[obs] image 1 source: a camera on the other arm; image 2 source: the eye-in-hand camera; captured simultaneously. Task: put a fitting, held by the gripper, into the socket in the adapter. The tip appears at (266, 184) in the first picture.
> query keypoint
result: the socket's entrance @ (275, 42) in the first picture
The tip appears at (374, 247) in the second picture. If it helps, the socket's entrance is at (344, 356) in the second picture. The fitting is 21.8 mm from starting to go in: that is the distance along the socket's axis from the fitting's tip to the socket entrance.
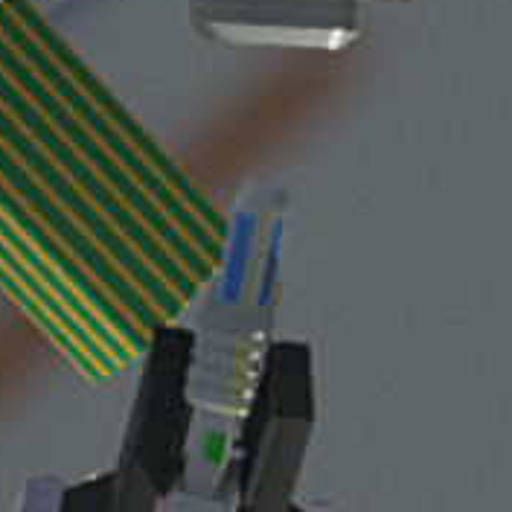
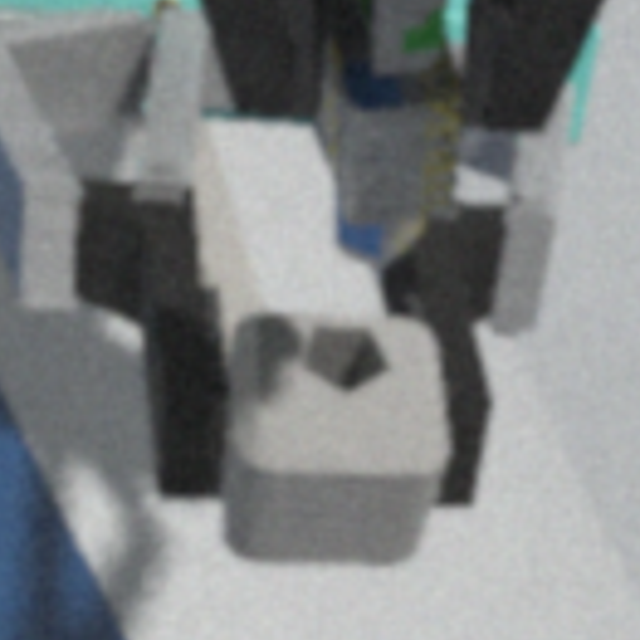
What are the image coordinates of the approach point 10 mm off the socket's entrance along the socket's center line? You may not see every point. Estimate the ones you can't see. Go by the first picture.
(271, 109)
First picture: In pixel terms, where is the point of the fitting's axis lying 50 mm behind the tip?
(211, 456)
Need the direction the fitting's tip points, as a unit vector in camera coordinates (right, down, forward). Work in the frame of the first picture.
[0.19, -0.93, -0.32]
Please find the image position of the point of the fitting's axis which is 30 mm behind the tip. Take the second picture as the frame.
(384, 56)
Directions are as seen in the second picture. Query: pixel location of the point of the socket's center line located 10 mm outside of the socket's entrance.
(356, 299)
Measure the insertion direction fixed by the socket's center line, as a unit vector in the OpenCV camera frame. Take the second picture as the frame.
[-0.17, 0.60, 0.78]
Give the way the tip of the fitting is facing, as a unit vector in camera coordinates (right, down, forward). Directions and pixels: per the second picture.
[-0.06, 0.46, 0.88]
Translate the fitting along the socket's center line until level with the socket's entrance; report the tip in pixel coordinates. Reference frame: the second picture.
(345, 378)
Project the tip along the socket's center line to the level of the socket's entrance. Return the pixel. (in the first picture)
(274, 41)
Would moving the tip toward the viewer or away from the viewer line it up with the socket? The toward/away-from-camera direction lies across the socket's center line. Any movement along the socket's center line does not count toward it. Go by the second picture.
away
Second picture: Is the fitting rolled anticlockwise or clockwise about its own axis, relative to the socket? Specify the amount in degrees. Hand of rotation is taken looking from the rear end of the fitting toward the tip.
anticlockwise, 8°
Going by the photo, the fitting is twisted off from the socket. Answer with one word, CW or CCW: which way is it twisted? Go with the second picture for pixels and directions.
CCW
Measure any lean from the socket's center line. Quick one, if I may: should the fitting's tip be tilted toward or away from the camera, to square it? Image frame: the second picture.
Toward
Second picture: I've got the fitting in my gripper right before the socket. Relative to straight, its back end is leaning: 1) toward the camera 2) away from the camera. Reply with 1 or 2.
1
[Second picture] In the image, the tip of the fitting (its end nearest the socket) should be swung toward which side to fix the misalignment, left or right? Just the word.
left
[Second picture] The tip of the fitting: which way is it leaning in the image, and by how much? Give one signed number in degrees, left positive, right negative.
-5°
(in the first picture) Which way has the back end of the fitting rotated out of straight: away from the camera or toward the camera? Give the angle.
Away from the camera, 9°
